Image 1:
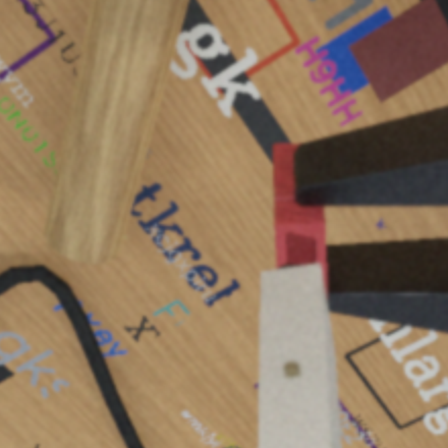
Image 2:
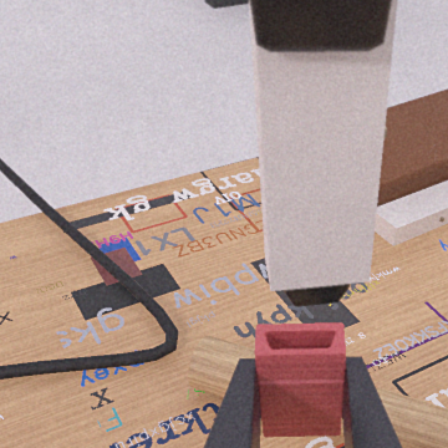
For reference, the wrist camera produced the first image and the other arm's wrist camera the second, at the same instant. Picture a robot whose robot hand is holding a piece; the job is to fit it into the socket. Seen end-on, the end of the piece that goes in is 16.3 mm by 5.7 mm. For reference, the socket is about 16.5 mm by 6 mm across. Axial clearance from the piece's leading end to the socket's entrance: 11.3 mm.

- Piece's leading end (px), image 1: [298, 287]
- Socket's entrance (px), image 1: [301, 268]
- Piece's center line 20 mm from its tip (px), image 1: [300, 355]
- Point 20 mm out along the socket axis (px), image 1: [304, 330]
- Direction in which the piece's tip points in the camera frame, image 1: [-0.03, -0.72, 0.70]
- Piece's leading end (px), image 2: [315, 298]
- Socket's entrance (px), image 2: [300, 338]
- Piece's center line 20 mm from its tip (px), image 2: [316, 219]
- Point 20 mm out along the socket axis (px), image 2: [298, 269]
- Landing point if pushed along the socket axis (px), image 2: [315, 335]
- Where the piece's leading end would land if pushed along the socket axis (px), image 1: [296, 253]

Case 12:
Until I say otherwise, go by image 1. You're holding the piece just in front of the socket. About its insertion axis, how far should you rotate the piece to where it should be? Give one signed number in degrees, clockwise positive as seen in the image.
+7°

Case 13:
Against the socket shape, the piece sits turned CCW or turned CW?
CCW

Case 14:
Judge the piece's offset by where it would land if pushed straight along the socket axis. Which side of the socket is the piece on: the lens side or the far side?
the lens side

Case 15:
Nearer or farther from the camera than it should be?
nearer

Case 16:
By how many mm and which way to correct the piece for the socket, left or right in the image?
1 mm right

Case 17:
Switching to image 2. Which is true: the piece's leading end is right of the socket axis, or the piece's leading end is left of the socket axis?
Right

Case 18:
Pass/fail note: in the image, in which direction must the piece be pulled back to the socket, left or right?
Left
